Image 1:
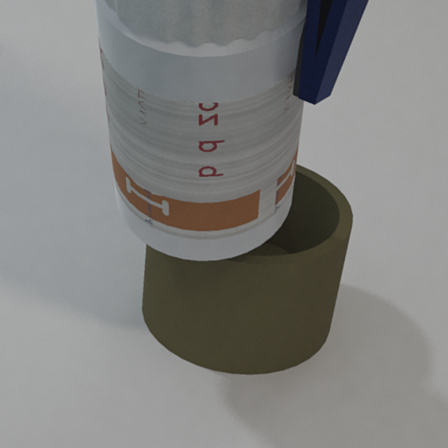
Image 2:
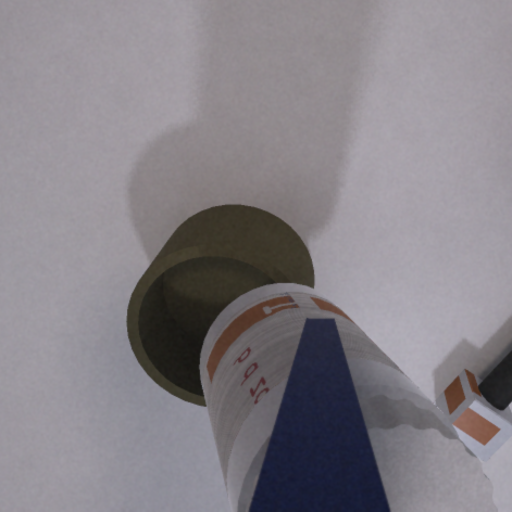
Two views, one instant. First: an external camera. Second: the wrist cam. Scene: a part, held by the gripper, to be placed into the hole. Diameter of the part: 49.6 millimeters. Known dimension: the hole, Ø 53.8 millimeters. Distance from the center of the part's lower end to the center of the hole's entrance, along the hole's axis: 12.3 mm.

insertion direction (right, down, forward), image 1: [-0.07, 0.80, 0.60]
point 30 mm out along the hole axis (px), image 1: (263, 115)
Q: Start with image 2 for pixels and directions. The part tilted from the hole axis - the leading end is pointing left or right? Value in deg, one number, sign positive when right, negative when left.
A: -15
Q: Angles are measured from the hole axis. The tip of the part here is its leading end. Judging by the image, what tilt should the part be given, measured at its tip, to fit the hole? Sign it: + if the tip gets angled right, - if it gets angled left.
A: 15°
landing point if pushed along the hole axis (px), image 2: (281, 337)
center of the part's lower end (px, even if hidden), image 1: (203, 192)
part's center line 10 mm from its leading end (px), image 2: (285, 369)
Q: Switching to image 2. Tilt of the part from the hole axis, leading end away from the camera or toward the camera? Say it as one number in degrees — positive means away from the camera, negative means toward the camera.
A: 14
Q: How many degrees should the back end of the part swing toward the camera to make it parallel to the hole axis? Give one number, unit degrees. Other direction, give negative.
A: -14
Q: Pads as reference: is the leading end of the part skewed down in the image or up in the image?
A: down
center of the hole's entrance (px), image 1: (251, 204)
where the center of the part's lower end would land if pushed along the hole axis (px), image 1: (200, 228)
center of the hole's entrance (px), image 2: (217, 330)
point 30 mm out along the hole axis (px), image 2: (197, 381)
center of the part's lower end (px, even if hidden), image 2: (278, 357)
